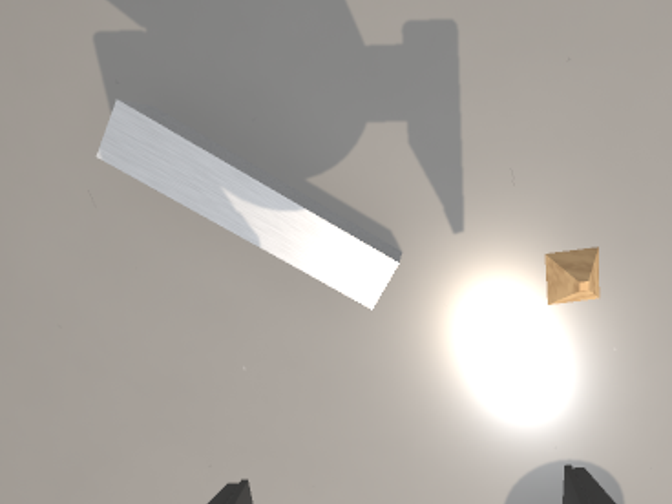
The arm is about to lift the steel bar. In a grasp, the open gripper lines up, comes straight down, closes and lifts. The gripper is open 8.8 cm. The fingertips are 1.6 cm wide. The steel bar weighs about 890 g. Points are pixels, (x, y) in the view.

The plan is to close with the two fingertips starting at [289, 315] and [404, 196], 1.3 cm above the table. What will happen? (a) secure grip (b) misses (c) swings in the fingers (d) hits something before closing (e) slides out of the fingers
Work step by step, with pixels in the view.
Way in: clear.
The fingers overlap it by 1.7 cm from their tips.
Width at the pads: 3.2 cm
Once gripped, the pads press on it about 15° from head-on.
Weight: about 890 g
Center of mass: [264, 209], 4.6 cm horizontally from the middle of where it's gripped
That's more twist than the pads can resist.
Answer: c
